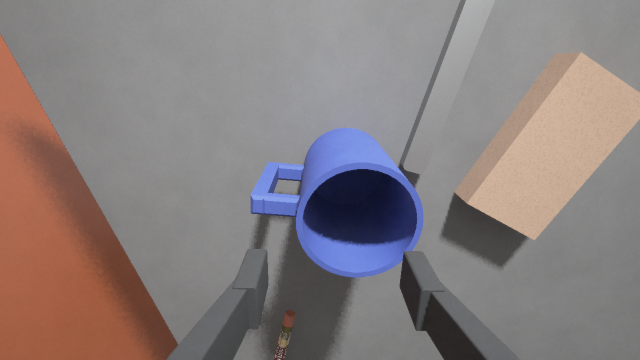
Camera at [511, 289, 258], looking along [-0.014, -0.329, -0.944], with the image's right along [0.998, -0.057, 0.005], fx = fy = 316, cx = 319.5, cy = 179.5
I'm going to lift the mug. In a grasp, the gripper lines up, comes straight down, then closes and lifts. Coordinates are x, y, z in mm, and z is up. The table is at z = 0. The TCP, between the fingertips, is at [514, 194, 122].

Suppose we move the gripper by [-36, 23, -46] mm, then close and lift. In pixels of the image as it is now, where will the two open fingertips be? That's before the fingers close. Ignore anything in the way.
[217, 194] and [326, 196]

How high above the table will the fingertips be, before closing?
76 mm

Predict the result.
It's held firmly, and lifts cleanly.

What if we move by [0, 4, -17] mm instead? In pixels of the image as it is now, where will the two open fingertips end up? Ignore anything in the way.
[272, 243] and [394, 244]
